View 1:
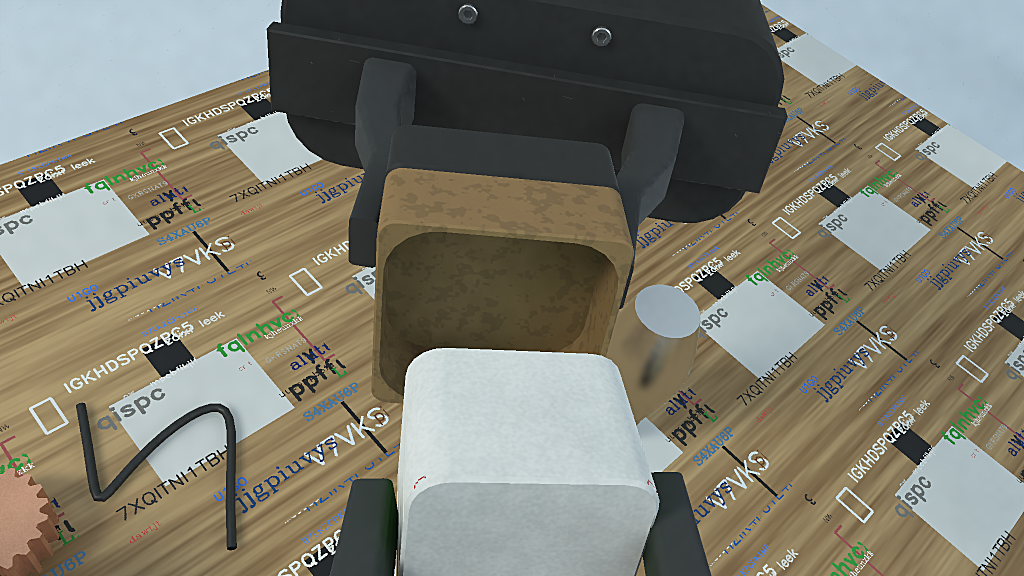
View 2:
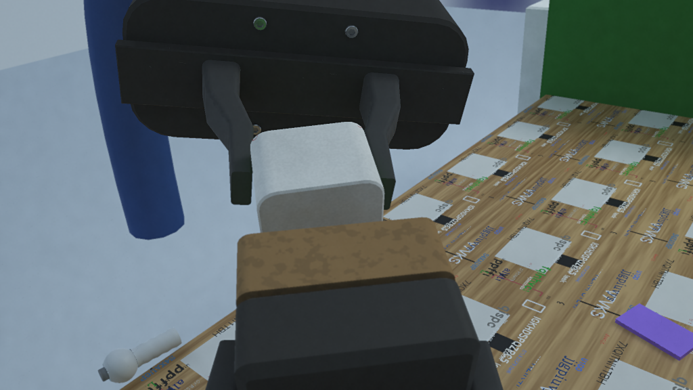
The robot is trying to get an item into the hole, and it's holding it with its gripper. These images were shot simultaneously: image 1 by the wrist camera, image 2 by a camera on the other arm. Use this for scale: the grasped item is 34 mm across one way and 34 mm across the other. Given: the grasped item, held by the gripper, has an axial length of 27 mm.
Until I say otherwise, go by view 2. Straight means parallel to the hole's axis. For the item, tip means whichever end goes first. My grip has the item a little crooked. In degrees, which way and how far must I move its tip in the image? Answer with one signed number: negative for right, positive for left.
3°
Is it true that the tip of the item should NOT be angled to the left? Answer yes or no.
no
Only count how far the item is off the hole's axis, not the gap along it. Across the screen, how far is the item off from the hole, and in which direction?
1.6 mm to the left
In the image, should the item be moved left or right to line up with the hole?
Right
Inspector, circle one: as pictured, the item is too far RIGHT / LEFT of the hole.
Left
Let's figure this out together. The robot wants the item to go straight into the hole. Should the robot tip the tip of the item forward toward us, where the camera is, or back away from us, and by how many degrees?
Forward toward us, 5 degrees.
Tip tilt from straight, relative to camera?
5° away from the camera.
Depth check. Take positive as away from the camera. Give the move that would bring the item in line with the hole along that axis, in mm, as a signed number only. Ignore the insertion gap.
-1.2
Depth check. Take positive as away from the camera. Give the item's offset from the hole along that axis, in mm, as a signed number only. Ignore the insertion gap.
+1.2
